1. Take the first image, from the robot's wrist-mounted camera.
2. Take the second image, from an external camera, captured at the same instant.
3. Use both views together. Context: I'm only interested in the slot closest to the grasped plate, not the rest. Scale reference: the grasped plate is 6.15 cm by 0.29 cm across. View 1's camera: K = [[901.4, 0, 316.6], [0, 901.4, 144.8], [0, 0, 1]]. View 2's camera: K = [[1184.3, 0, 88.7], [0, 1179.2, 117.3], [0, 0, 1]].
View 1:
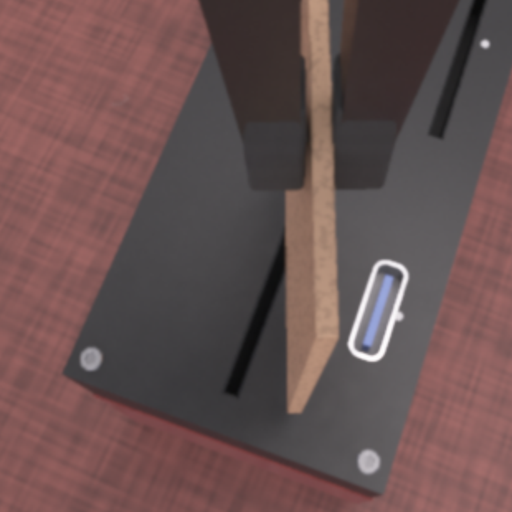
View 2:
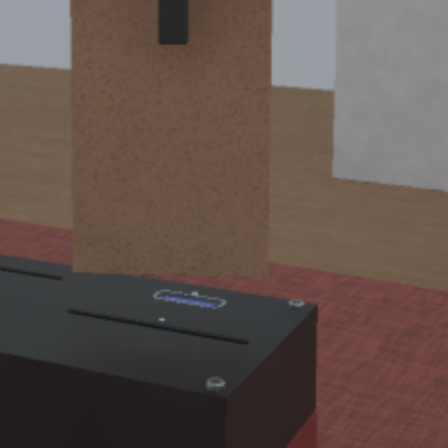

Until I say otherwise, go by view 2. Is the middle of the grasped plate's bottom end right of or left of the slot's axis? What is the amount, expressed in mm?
5 mm right
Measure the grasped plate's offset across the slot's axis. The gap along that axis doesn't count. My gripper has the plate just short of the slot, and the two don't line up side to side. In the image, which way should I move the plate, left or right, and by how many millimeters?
Left, 5 mm
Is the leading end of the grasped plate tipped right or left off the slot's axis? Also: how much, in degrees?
0.4 deg left
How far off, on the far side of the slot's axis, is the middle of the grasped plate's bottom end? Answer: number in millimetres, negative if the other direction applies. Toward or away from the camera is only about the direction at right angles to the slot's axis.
4
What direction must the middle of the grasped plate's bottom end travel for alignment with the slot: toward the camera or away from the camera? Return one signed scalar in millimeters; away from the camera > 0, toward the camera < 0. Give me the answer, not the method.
-4
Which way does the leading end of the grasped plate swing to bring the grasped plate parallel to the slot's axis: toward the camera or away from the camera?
Away
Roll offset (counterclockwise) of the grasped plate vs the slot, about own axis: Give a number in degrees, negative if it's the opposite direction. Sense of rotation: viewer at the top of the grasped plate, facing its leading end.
20.7
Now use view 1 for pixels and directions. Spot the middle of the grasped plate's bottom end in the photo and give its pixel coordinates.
(292, 274)
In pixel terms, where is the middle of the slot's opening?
(276, 273)
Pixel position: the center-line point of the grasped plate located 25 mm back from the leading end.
(297, 244)
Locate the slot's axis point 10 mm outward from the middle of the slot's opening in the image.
(275, 262)
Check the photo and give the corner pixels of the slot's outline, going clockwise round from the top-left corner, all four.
(311, 162), (323, 166), (236, 396), (223, 391)
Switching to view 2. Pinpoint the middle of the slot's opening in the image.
(155, 325)
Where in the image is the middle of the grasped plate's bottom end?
(169, 274)
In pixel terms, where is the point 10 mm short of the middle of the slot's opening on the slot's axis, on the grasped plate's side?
(154, 295)
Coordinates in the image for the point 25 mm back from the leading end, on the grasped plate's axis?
(170, 197)
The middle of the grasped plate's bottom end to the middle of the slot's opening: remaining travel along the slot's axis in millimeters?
16 mm
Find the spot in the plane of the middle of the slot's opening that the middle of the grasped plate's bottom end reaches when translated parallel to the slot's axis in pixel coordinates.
(170, 321)
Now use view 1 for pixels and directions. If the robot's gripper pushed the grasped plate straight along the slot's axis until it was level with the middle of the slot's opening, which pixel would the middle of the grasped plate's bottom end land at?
(292, 290)
